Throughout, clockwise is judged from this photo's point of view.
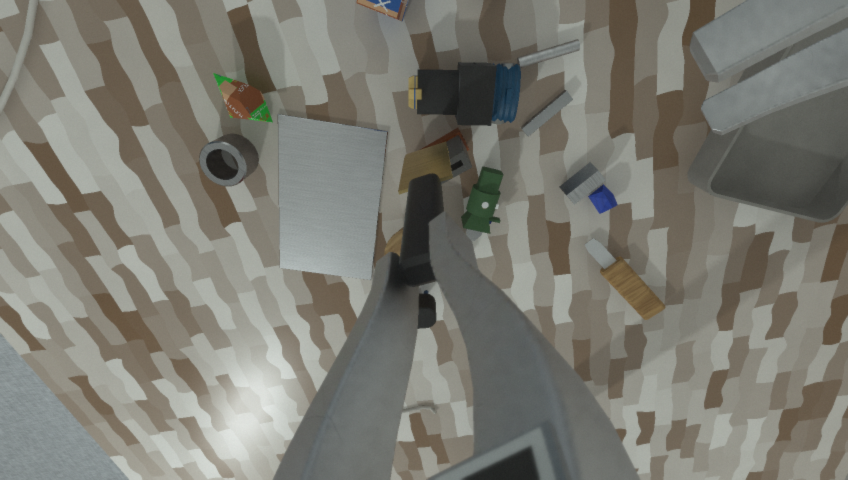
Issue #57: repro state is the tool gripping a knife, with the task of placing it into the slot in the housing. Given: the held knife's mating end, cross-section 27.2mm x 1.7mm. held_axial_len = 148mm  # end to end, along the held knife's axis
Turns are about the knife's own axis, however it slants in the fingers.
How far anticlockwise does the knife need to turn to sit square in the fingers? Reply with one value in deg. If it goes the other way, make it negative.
21.5

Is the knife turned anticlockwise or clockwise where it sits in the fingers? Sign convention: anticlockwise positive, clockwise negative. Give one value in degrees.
-21.5

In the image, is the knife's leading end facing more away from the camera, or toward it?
away
